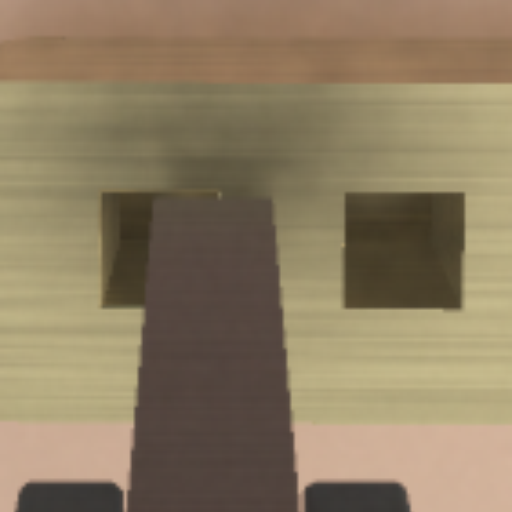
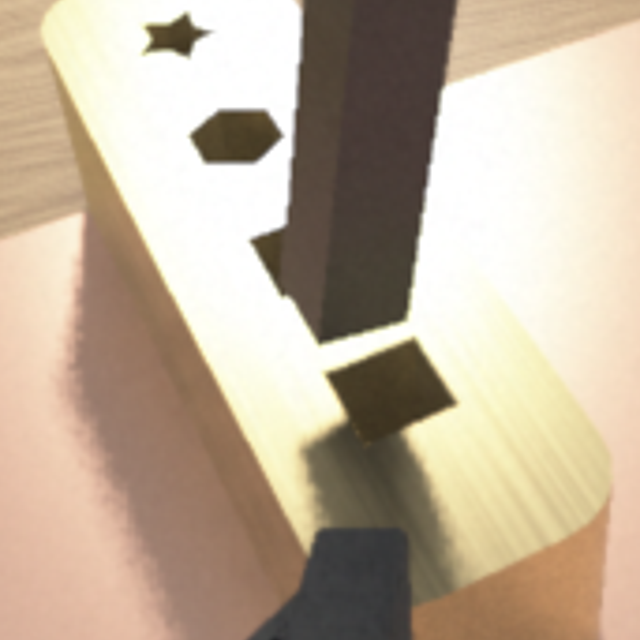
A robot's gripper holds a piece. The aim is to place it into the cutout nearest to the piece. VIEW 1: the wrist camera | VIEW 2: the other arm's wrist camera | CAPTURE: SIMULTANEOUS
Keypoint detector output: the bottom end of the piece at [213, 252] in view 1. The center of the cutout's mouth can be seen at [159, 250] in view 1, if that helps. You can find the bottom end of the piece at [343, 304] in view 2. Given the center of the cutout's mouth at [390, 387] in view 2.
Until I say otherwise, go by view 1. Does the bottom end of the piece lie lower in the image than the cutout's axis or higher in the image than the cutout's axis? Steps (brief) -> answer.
Tip at [213, 252], cutout at [159, 250]
Gap along the axis ≈ 12.9 mm
Pushed straight in, it lands at [214, 225]
Its miss has a component of 25.3 px toward the top of the picture
Scale that way ≈ 7.95 px/mm
Offset = 25.3 / 7.95 = 3.2 mm
Answer: Higher

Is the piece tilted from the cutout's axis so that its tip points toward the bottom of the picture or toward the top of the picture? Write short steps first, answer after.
Tip at [213, 252]
50 mm back along its center line: [213, 496]
If it were straight, that would be at [204, 403]
The difference has a component of 96.1 px toward the bottom of the picture
At about 11.18 px/mm, that's 96.1 / 11.18 = 8.6 mm
Its tail end leans asin(8.6 / 50) = 10° that way, so its tip points toward the top of the picture
Answer: Up

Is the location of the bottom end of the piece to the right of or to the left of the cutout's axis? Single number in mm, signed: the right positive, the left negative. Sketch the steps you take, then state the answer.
Tip at [213, 252], cutout at [159, 250]
Gap along the axis ≈ 12.9 mm
Pushed straight in, it lands at [214, 225]
Its miss has a component of 55.6 px to the right
Scale that way ≈ 8.16 px/mm
Offset = 55.6 / 8.16 = 6.8 mm
Answer: 6.8

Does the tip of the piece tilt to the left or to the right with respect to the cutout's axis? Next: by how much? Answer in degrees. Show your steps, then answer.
Tip at [213, 252]
50 mm back along its center line: [213, 496]
If it were straight, that would be at [204, 403]
The difference has a component of 8.0 px to the right
At about 11.72 px/mm, that's 8.0 / 11.72 = 0.7 mm
Its tail end leans asin(0.7 / 50) = 1° that way, so its tip points to the left
Answer: Left, 1°
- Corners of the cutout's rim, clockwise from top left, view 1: [100, 193], [217, 193], [217, 306], [101, 306]
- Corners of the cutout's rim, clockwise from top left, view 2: [323, 372], [413, 335], [458, 403], [365, 444]
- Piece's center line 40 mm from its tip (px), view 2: [370, 67]
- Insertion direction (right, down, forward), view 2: [-0.03, 0.73, 0.69]
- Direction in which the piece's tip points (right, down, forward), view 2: [-0.17, 0.78, 0.60]
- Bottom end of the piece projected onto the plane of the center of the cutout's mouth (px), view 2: [350, 363]

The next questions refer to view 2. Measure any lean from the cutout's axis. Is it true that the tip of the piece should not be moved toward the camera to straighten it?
Yes

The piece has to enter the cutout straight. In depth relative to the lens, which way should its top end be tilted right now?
Toward the lens
